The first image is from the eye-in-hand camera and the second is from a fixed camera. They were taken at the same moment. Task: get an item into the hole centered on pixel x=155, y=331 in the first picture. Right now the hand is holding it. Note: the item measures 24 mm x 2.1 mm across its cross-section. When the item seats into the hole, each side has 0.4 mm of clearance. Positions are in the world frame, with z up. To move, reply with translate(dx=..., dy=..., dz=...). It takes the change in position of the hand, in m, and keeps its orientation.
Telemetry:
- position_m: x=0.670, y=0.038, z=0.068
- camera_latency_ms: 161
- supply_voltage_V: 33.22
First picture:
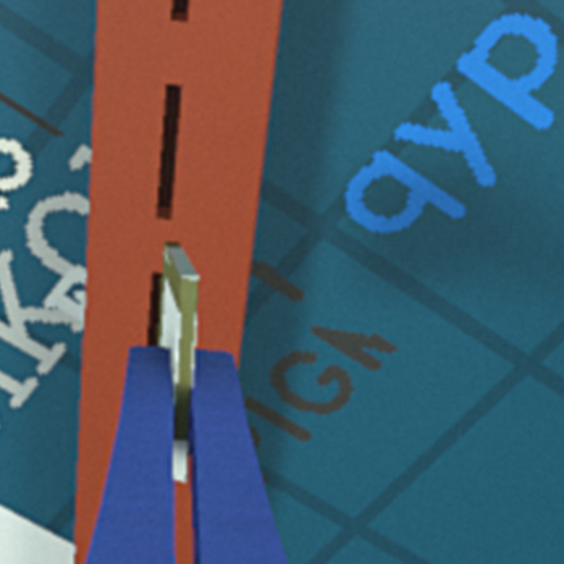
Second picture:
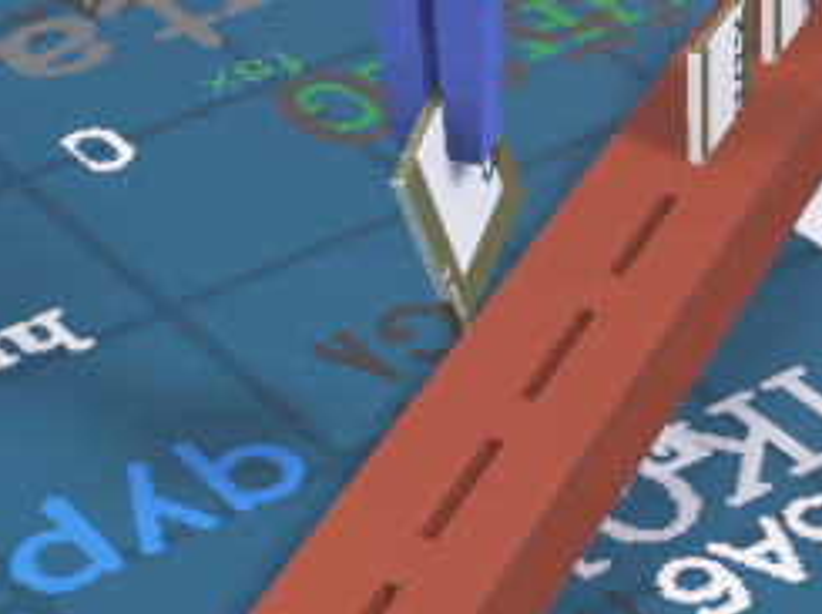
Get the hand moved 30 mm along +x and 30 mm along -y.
translate(dx=0.030, dy=-0.030, dz=0.000)

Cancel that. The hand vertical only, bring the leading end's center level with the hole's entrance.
translate(dx=0.000, dy=0.000, dz=-0.028)
